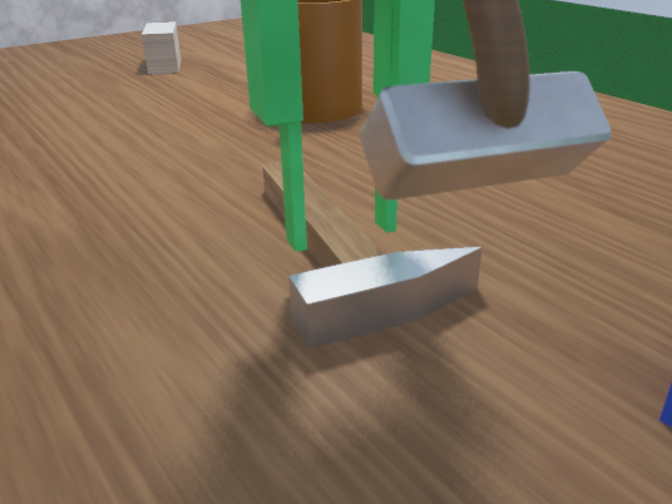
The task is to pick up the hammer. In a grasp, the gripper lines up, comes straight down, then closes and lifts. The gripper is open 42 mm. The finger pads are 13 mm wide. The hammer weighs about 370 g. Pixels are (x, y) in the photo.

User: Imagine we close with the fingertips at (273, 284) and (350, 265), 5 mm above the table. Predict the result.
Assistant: A finger hits the hammer on the way in.
